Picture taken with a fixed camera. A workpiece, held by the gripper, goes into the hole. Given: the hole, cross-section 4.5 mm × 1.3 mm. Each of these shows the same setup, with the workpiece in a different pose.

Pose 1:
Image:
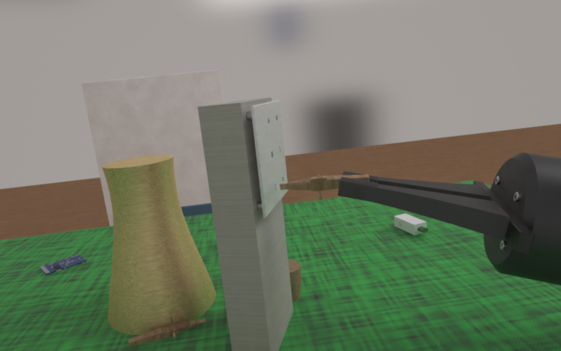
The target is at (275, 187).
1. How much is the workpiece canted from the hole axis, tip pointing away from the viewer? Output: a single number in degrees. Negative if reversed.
-1

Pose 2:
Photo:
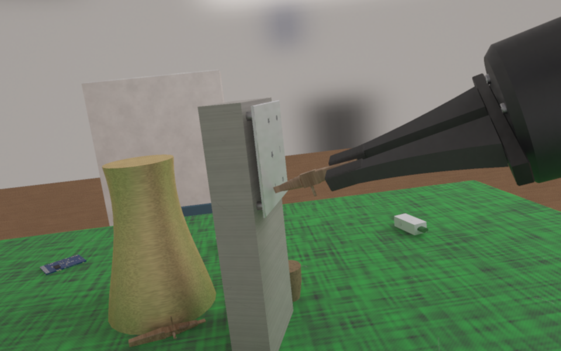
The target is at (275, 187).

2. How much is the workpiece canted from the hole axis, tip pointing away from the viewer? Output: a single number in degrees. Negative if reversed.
13

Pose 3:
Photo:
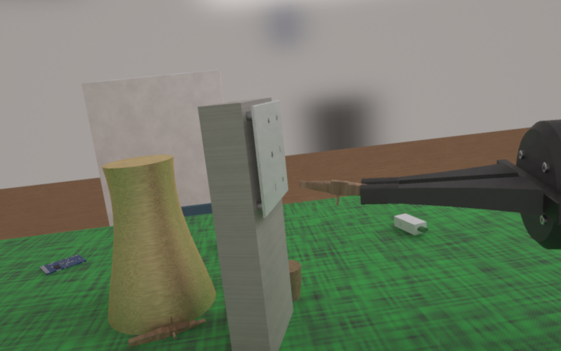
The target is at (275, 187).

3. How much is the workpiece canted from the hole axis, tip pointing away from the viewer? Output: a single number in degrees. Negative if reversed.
2

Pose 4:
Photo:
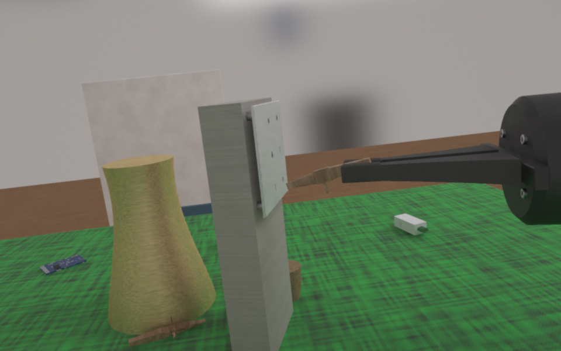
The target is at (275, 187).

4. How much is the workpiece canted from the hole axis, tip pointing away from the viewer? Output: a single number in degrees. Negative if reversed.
11

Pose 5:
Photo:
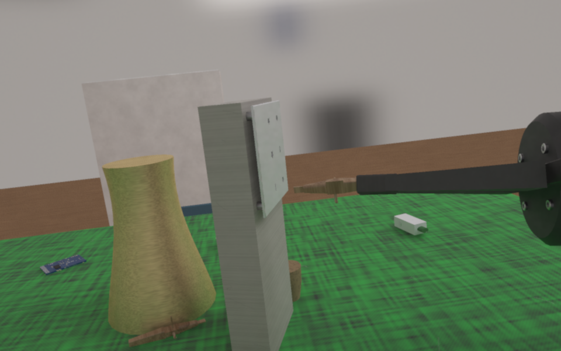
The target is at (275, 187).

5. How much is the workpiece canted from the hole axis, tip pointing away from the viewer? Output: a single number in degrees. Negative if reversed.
0

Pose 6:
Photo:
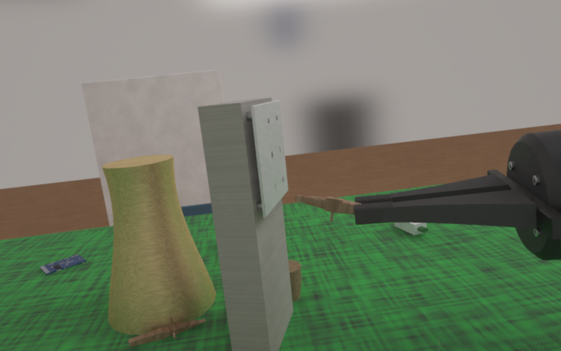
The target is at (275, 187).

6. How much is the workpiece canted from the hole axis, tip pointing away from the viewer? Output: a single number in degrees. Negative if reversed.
4

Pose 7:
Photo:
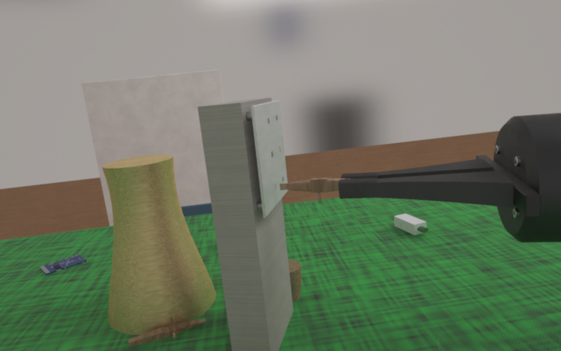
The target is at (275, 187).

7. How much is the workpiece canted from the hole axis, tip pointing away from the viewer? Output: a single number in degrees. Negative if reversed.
0
